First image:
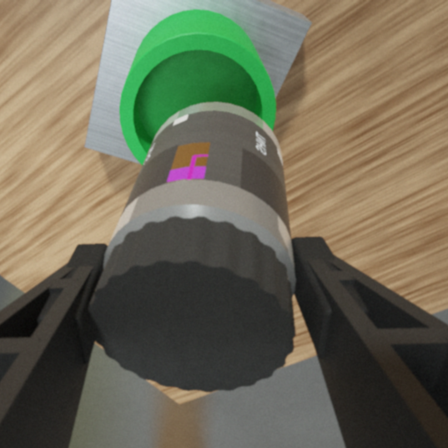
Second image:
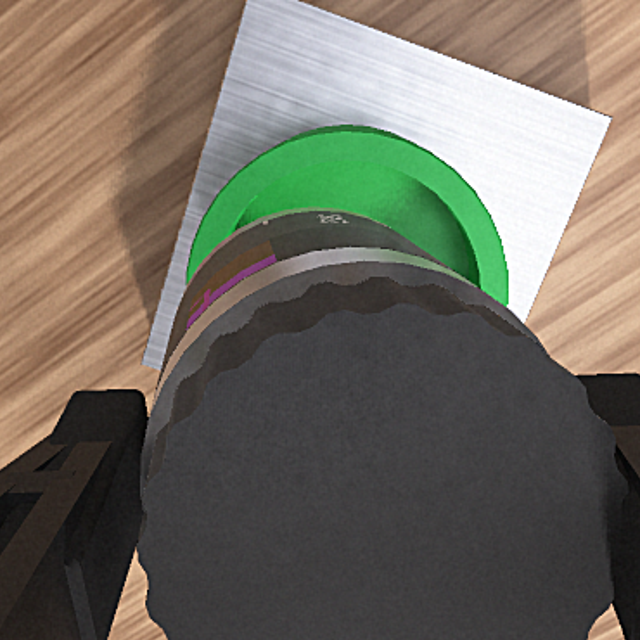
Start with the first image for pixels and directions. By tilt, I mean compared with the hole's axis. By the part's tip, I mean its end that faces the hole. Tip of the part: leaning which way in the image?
Right

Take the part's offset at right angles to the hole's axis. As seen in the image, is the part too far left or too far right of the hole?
Too far right
